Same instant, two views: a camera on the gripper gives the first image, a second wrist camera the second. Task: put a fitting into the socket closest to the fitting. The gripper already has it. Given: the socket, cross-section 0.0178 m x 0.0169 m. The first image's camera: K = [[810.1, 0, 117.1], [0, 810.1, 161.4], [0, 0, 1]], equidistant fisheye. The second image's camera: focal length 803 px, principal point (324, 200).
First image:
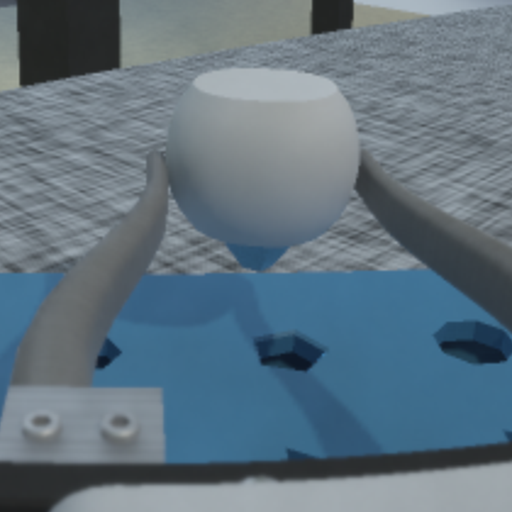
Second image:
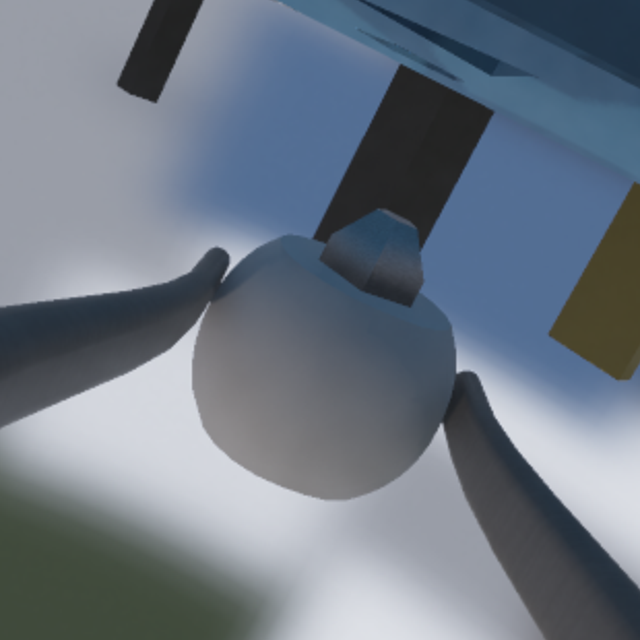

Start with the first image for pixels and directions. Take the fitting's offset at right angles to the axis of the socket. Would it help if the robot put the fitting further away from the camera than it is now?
Yes
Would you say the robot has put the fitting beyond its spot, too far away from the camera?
No
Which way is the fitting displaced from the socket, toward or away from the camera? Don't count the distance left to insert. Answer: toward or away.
toward
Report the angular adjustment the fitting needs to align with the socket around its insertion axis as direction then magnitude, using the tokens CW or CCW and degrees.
CCW 12
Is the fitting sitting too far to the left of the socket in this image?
Yes
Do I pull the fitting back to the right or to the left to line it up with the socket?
right
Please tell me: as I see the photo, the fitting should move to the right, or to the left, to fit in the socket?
To the right
